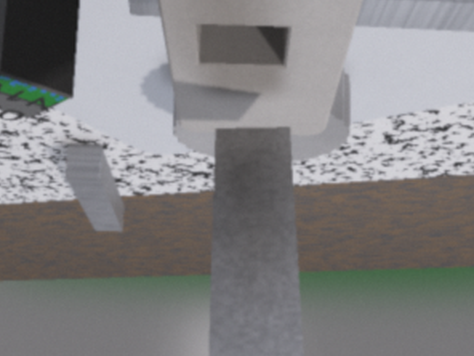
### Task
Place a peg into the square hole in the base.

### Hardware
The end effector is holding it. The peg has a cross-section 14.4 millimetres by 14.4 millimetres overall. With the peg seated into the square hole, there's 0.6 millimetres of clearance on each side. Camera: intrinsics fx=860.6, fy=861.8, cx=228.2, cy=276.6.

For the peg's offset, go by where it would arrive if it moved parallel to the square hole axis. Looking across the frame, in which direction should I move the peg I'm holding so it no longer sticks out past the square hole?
To the left.

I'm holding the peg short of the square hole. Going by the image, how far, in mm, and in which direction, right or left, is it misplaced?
3 mm, right

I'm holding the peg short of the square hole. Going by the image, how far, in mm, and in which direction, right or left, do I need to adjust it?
3 mm, left

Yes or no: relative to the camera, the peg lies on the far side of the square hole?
Yes

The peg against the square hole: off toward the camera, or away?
away

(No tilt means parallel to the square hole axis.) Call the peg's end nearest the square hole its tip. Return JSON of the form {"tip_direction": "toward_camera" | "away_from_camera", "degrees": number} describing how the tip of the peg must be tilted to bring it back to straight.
{"tip_direction": "toward_camera", "degrees": 29.7}

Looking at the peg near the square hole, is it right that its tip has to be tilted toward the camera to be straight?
Yes
